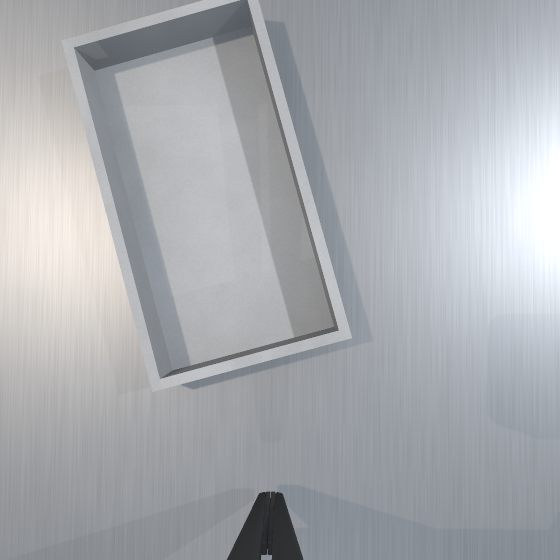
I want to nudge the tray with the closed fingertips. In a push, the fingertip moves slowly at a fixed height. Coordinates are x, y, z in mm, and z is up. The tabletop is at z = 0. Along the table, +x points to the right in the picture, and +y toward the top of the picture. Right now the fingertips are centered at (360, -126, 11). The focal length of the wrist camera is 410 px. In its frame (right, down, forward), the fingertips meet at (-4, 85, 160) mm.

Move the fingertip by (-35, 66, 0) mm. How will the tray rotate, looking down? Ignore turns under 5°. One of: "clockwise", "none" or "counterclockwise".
clockwise

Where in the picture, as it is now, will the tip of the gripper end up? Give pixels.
(182, 326)

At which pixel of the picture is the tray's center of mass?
(210, 194)

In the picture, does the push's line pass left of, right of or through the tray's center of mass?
Left of it
